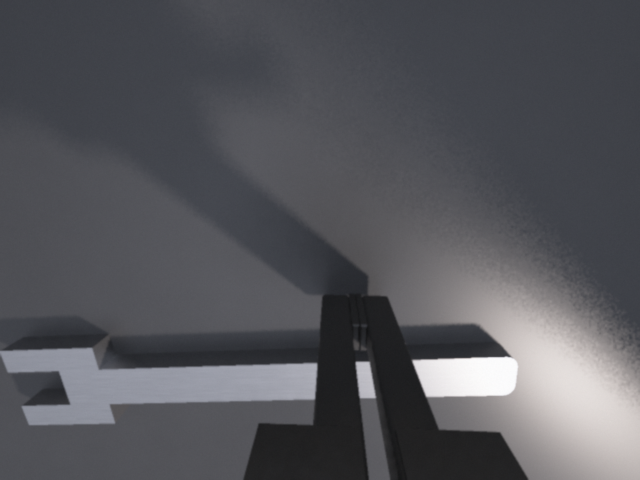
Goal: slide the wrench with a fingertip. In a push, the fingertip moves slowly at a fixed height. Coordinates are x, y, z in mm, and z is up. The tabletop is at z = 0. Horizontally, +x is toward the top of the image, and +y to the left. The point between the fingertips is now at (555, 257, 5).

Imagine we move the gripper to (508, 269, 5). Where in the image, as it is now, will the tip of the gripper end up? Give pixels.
(325, 396)

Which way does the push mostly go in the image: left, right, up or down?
down

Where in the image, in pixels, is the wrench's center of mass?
(234, 375)

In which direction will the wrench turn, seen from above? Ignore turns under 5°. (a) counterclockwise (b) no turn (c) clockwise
c

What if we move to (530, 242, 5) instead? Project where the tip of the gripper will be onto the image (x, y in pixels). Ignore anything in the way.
(386, 356)

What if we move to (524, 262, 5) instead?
(341, 366)
